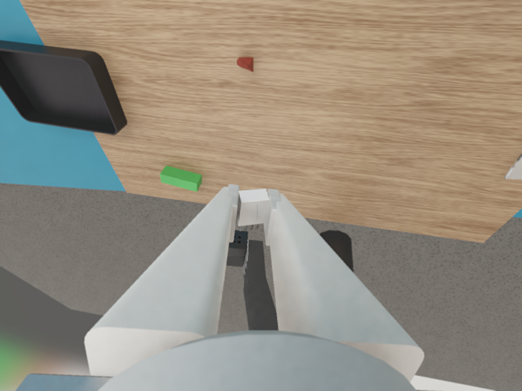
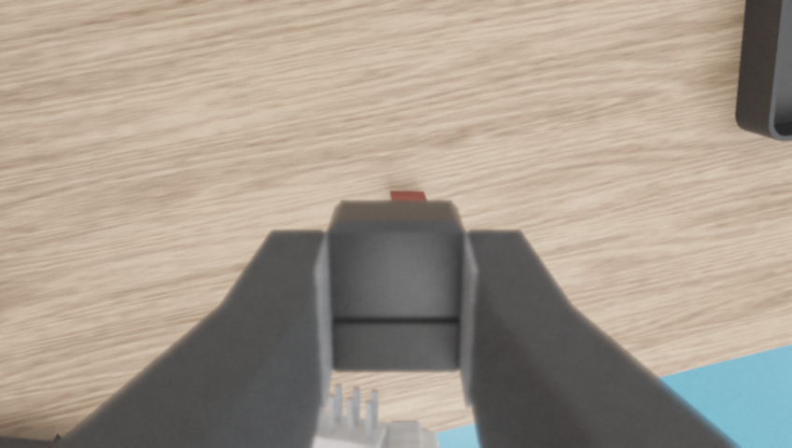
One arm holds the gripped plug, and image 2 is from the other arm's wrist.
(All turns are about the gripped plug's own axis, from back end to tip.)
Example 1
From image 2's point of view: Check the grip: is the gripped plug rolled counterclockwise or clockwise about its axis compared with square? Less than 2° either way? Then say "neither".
Clockwise

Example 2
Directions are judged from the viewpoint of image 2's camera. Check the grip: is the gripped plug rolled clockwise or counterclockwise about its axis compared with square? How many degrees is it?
Clockwise, 15°

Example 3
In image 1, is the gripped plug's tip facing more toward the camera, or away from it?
Away

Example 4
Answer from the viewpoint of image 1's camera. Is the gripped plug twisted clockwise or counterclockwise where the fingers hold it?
Counterclockwise

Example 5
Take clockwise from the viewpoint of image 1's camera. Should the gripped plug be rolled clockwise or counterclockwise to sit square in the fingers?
Clockwise
